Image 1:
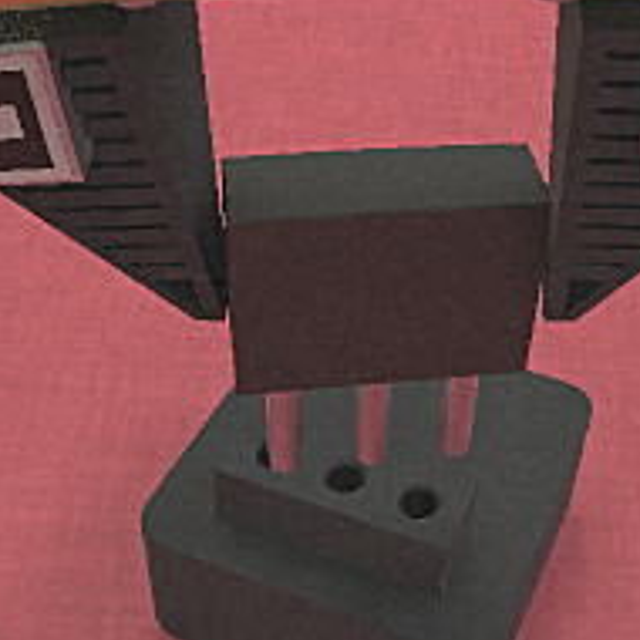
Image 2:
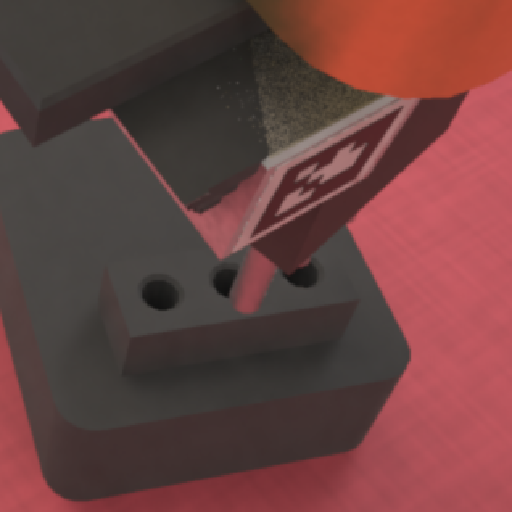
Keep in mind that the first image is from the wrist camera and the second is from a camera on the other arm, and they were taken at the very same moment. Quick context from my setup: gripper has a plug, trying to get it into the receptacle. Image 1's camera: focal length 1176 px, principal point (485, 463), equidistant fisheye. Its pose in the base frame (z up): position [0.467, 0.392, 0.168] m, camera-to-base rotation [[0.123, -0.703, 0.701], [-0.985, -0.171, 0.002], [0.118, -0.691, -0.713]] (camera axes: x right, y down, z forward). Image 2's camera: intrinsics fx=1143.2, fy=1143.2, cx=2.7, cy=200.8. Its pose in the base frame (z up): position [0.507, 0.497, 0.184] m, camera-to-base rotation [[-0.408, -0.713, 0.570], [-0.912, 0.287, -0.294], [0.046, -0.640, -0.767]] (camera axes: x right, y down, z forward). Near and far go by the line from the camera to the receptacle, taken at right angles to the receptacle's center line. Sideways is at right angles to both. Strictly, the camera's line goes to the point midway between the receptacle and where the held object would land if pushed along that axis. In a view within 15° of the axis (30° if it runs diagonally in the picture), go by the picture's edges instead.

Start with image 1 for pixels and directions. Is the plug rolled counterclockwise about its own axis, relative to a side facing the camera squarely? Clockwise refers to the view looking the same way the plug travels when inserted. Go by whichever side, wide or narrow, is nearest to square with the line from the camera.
yes

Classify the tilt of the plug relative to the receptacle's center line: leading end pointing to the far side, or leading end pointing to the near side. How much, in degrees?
3 degrees to the far side

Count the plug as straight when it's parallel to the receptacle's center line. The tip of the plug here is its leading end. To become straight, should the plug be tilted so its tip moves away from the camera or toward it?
It should be tilted so its tip moves toward the camera.

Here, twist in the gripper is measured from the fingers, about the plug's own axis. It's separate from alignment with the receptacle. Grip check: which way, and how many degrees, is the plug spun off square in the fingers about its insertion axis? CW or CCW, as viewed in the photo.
CCW 12°

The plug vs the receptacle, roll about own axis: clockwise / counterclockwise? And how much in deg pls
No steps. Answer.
32 degrees counterclockwise

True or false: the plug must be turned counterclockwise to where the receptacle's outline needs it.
False

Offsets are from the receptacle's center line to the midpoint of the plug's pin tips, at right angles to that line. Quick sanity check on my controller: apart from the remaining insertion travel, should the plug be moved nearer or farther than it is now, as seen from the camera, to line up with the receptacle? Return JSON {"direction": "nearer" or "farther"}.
{"direction": "farther"}
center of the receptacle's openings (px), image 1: (345, 476)
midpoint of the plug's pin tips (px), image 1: (370, 452)
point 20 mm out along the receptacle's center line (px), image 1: (350, 379)
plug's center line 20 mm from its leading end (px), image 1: (375, 349)
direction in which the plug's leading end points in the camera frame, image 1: [-0.11, 0.66, 0.75]
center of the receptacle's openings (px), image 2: (232, 281)
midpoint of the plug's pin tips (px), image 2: (294, 254)
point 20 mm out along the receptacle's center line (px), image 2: (259, 201)
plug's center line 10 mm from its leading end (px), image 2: (313, 214)
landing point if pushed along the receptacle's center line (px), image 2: (276, 301)
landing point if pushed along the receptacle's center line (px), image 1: (366, 510)
